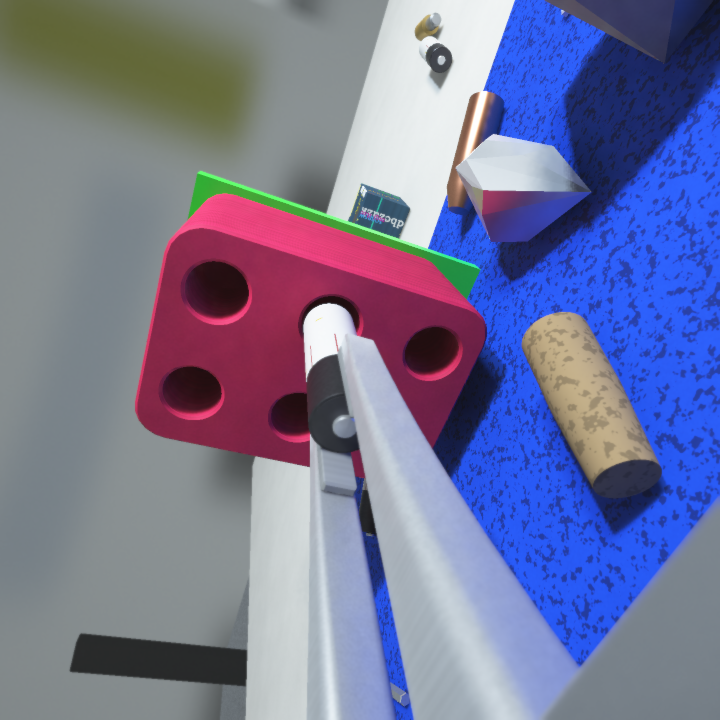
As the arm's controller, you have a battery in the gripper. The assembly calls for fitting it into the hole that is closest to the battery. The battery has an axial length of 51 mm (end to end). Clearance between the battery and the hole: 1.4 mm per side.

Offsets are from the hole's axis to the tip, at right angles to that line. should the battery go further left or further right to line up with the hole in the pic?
further right
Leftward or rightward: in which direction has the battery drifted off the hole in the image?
Leftward
